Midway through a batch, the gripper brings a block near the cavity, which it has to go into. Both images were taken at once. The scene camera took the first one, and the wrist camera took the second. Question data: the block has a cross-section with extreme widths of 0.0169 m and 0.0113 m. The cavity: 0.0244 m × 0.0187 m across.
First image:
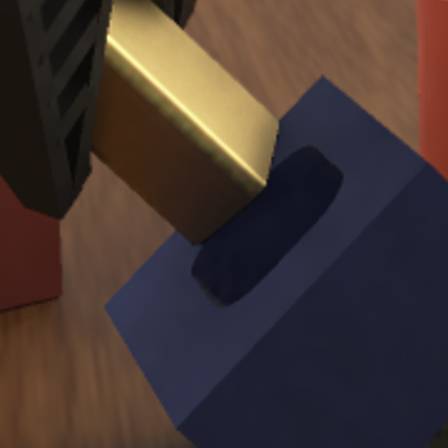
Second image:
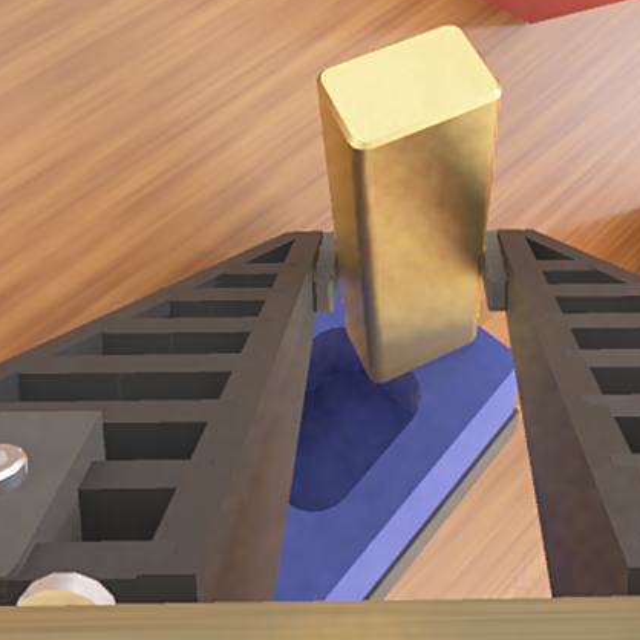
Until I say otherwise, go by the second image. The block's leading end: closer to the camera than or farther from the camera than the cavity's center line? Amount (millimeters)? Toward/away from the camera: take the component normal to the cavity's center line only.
11.1 mm farther
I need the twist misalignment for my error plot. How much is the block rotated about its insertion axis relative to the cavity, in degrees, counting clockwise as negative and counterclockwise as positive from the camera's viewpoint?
-24.2°
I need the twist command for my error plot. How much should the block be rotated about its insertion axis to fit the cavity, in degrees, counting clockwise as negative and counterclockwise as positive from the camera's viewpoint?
24.2°
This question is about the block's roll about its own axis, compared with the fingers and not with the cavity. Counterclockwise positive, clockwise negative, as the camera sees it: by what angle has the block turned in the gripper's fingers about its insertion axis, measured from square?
25.4°
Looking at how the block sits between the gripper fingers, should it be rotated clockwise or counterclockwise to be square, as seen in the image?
Clockwise
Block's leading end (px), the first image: (239, 185)
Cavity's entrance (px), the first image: (265, 225)
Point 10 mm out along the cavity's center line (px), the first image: (196, 161)
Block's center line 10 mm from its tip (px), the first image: (173, 124)
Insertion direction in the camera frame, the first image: [0.70, 0.65, 0.28]
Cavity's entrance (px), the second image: (328, 414)
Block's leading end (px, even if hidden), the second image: (410, 330)
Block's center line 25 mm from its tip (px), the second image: (410, 242)
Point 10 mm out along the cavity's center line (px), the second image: (323, 385)
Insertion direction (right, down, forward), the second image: [-0.01, 0.61, 0.79]
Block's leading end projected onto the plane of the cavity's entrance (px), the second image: (410, 331)
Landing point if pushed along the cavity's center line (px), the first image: (240, 186)
